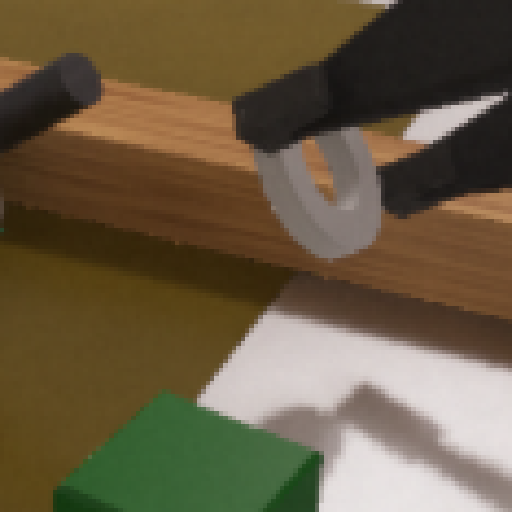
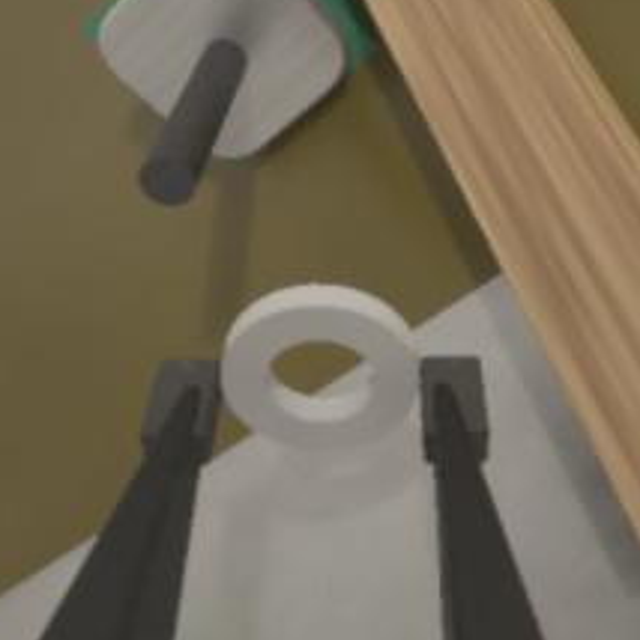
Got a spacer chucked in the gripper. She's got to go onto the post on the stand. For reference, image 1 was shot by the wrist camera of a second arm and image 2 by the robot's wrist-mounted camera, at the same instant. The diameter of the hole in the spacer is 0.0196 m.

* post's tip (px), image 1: (81, 78)
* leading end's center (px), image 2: (322, 359)

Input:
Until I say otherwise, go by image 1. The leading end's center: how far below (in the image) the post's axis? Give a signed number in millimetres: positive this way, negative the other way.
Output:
+34.7
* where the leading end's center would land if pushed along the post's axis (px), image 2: (336, 272)

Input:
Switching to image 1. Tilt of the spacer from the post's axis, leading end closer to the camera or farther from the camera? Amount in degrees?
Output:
closer, 3°

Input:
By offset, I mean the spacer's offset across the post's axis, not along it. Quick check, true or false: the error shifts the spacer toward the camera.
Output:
False

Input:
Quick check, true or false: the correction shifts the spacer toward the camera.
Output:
True
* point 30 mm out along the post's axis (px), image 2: (120, 278)
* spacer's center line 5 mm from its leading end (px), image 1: (326, 163)
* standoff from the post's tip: 25.5 mm
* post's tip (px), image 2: (166, 182)
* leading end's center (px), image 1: (304, 172)
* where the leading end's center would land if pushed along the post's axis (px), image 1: (204, 217)
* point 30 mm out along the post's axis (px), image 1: (198, 13)
